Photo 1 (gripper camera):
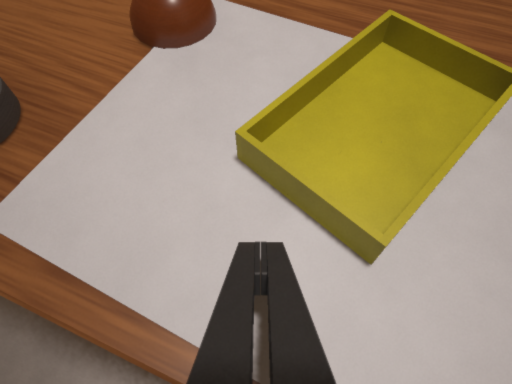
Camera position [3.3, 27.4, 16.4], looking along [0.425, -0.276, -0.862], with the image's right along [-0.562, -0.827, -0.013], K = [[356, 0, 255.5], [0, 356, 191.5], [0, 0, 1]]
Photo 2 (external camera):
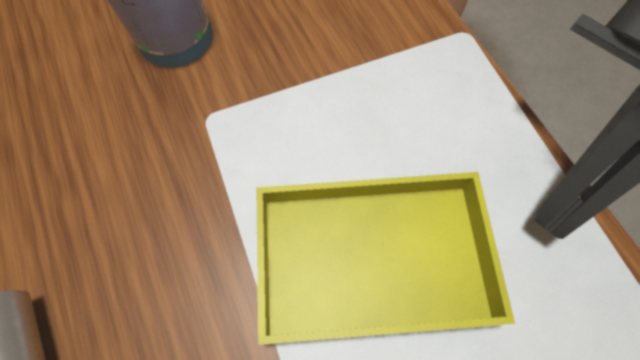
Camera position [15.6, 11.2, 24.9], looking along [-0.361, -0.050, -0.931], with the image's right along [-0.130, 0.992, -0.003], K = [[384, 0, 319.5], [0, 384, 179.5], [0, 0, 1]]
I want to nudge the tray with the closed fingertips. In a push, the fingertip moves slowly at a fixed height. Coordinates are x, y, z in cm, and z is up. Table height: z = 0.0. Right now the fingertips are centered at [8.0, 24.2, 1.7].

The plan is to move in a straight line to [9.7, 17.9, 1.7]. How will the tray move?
It slides along with almost no turn.

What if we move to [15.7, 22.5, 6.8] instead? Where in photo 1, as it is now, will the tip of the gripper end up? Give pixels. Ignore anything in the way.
[189, 40]

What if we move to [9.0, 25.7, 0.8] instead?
[221, 258]

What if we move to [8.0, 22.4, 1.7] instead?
[293, 229]

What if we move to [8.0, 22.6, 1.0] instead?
[289, 237]

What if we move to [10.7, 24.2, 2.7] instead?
[226, 195]
